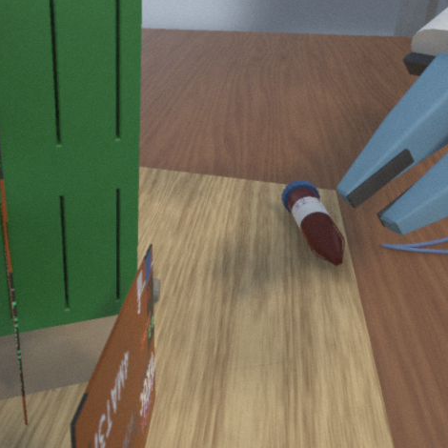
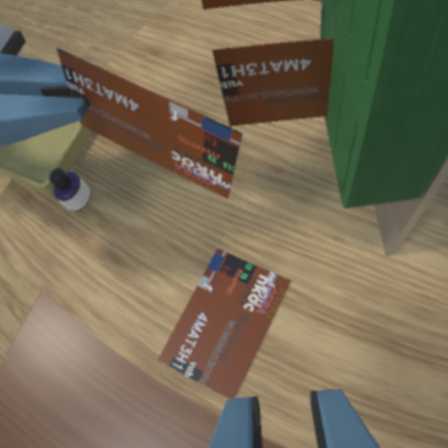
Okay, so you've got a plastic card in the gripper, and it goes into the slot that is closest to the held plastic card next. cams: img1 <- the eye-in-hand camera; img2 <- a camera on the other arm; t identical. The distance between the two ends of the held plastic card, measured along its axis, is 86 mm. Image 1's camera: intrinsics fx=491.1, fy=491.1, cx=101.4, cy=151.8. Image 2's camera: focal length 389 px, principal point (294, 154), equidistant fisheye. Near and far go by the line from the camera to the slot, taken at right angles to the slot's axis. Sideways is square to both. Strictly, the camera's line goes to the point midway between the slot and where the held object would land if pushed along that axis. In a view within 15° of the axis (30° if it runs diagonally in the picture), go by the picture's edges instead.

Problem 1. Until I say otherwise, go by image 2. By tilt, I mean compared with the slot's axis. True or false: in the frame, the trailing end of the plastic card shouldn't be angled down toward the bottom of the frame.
False
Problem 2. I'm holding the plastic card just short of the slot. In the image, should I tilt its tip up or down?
Up
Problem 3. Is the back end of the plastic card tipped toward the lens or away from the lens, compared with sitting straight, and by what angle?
Away from the lens, 1.8°
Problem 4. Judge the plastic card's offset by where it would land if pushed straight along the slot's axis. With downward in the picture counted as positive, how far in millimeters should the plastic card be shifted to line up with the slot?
+1.7 mm
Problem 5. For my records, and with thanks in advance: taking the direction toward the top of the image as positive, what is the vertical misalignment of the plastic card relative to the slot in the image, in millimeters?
+1.7 mm
